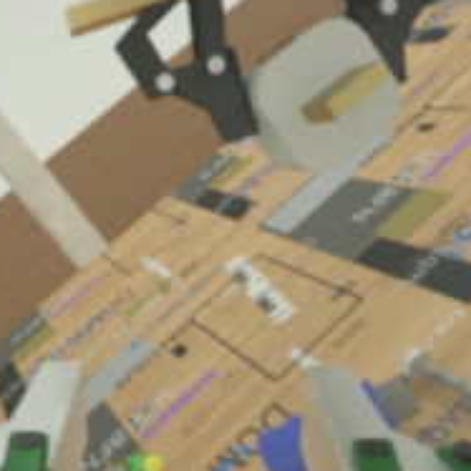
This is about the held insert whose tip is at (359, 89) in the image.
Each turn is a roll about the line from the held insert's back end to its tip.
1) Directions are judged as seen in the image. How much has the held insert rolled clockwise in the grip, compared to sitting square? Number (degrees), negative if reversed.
-18.5
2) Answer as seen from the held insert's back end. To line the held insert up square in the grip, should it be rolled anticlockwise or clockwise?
anticlockwise
